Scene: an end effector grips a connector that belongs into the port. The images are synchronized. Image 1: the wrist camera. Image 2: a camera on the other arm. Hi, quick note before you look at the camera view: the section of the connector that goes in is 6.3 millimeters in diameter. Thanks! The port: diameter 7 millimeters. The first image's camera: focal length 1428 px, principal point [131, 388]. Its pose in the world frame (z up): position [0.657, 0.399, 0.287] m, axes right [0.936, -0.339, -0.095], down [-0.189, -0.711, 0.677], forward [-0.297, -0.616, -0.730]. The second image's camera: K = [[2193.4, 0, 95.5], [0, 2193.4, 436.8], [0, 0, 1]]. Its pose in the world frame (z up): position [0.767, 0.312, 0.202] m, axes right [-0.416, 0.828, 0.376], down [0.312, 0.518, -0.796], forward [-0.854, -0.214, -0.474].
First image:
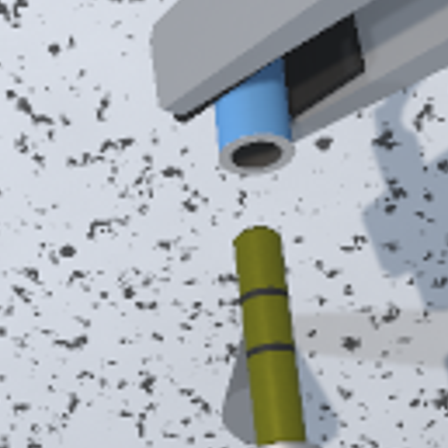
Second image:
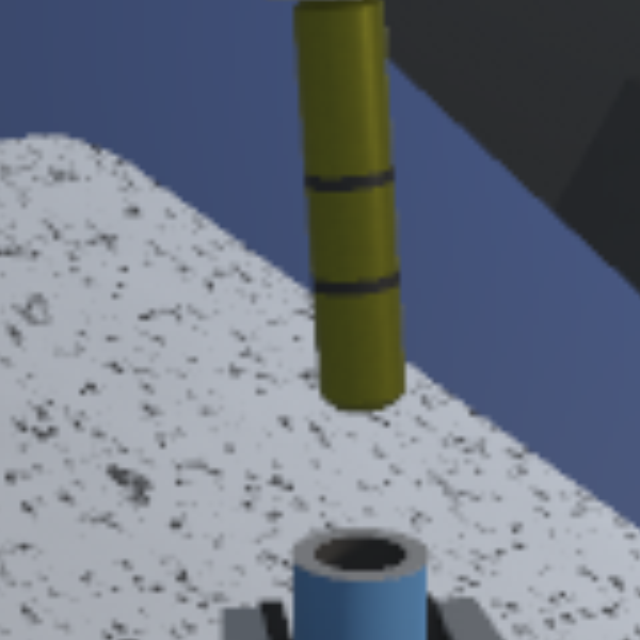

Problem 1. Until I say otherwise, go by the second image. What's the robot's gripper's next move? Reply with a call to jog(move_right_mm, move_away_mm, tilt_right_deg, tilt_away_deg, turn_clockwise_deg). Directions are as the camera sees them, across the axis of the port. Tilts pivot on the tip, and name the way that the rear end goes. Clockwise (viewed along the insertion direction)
jog(-0.1, -1.3, 4, -2, 0)
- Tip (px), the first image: [256, 233]
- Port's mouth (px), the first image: [256, 155]
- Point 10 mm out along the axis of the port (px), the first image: [264, 220]
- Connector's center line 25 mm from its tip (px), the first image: [278, 415]
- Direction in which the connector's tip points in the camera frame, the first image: [-0.08, -0.95, 0.31]
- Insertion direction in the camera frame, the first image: [-0.07, -0.92, 0.38]
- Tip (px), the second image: [363, 404]
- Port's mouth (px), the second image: [360, 553]
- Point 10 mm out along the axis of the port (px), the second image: [361, 427]
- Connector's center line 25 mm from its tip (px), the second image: [341, 63]
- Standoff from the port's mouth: 11.4 mm
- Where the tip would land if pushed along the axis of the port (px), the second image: [362, 547]
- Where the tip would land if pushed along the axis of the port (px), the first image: [248, 158]
